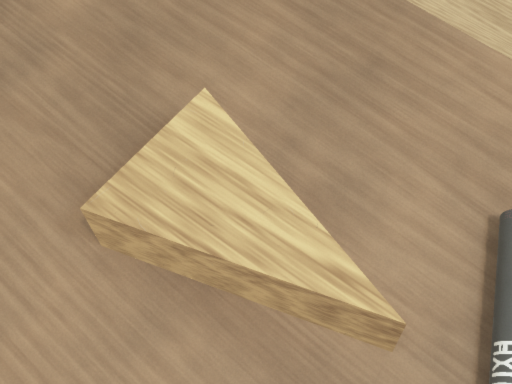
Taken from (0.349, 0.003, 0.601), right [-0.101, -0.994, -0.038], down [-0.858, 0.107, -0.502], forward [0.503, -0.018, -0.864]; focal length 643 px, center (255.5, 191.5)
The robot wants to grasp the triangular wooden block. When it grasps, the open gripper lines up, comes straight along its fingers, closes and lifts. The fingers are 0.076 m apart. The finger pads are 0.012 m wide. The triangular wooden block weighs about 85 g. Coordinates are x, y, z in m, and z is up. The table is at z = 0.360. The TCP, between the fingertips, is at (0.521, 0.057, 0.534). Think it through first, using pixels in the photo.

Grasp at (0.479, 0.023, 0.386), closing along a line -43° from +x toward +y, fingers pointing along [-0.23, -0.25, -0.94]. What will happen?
Open fingertips: (127, 262) and (253, 126)
Their height above the table: 0.026 m
Way in: clear.
The fingers overlap it by 0.009 m from their tips.
Width at the pads: 0.060 m
Once gripped, the pads press on it about 20° from head-on.
Weight: about 85 g
Center of mass: (226, 218)
The pads can hold that.
Answer: It's held firmly, and lifts cleanly.
